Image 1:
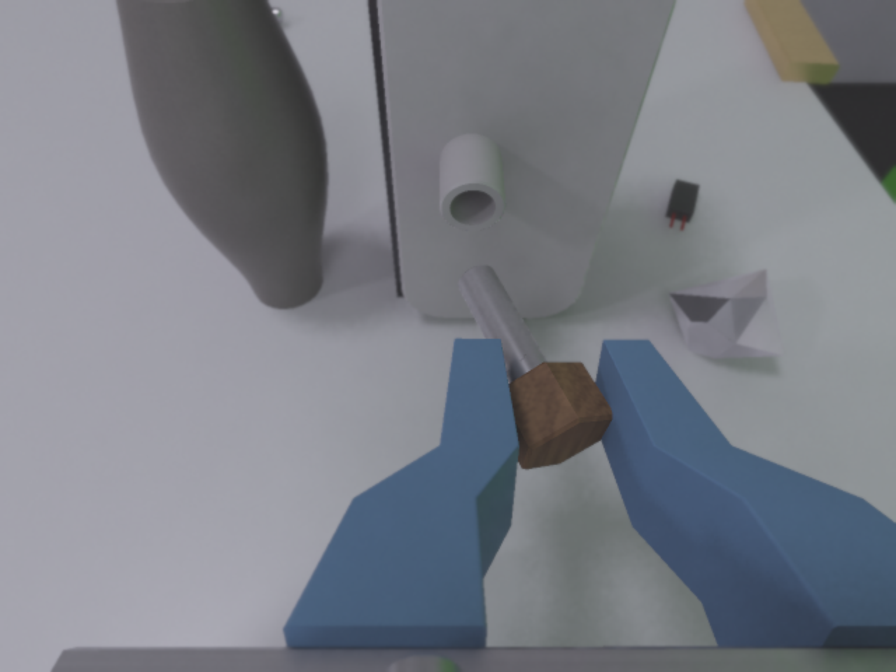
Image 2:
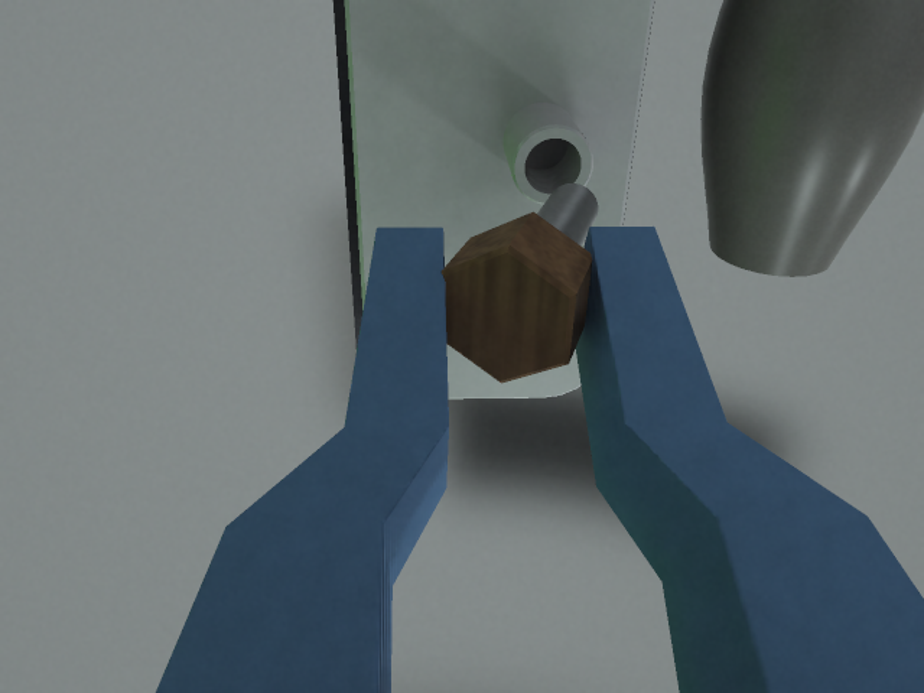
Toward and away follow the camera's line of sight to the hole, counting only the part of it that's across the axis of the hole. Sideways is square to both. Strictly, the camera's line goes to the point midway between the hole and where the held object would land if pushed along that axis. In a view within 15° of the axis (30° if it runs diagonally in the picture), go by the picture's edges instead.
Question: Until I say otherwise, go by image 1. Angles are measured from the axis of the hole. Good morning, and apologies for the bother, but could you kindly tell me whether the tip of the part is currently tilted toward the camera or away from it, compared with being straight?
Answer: Toward
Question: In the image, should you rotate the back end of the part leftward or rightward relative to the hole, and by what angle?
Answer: Leftward, 21.6°
